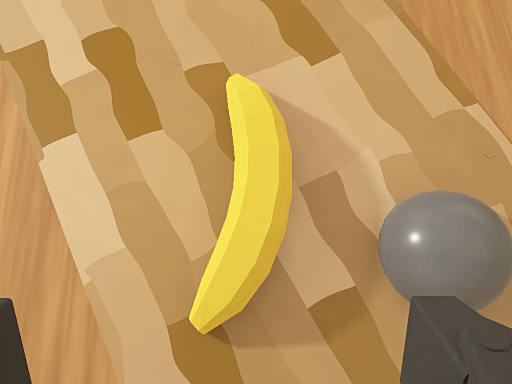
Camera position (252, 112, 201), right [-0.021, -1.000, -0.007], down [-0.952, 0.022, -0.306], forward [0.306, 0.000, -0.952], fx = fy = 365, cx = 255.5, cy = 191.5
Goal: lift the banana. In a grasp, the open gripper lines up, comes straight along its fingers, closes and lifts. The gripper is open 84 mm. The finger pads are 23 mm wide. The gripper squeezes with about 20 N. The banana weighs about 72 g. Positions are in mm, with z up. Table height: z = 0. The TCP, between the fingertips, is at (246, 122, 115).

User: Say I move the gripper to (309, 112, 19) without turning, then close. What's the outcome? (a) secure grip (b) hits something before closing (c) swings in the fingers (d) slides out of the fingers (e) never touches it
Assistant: a

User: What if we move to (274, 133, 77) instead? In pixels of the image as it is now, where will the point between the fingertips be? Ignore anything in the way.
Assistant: (194, 243)

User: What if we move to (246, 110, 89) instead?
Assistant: (266, 333)
